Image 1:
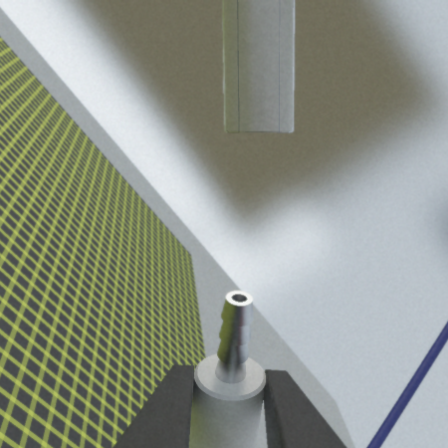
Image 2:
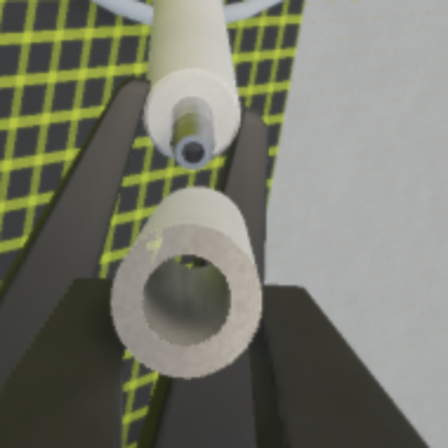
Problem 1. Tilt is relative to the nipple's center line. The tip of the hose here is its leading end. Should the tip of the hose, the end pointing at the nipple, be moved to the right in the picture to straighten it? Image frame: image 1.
No

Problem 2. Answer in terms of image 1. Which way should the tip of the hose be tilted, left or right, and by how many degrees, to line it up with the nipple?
Left, 7 degrees

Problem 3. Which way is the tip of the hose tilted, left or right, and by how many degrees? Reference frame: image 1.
Right, 7 degrees

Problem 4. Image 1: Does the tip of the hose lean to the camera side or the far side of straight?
It leans to the camera side, by 14°.
